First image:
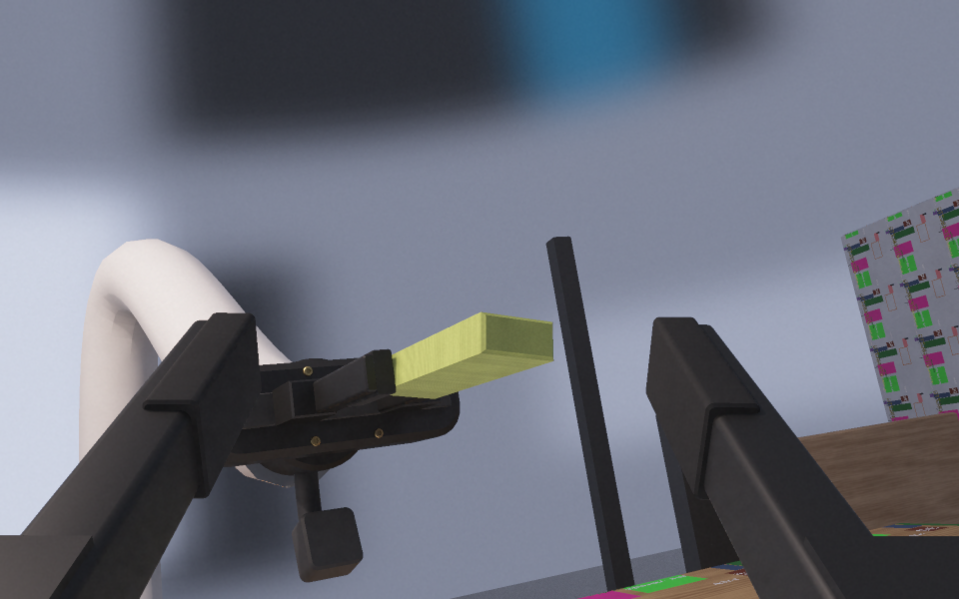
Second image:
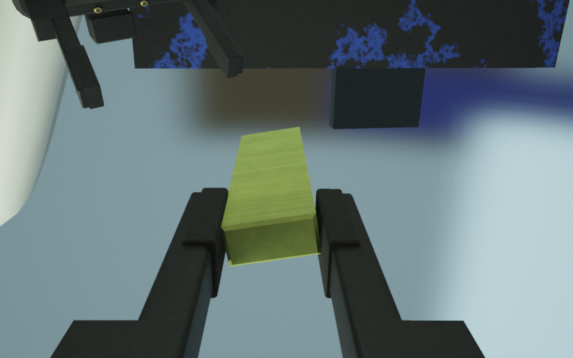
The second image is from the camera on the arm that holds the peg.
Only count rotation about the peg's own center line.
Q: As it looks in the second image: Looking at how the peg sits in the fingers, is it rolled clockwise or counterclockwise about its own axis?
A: counterclockwise
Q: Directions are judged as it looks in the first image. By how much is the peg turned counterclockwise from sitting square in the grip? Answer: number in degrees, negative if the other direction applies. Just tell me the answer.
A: -10
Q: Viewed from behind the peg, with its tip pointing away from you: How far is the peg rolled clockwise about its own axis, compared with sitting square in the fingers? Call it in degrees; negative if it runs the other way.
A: -10
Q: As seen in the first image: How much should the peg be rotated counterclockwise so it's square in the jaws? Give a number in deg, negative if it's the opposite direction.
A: 10
